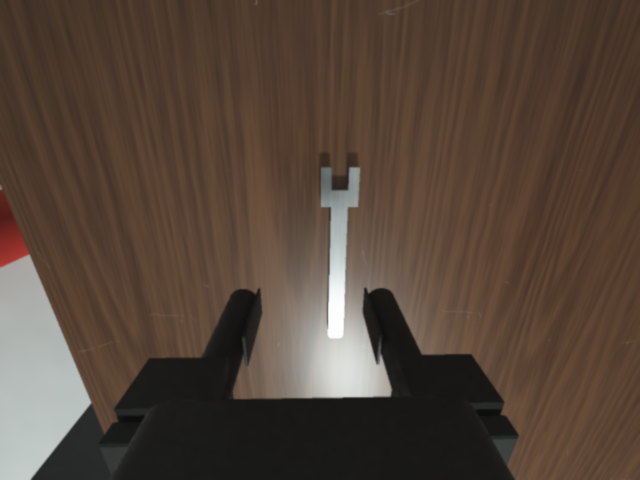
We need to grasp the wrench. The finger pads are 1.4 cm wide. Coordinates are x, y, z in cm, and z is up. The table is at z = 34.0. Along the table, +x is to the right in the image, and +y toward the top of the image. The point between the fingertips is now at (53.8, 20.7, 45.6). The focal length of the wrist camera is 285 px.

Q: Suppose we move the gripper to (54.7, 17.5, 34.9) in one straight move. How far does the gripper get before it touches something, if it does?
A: All the way
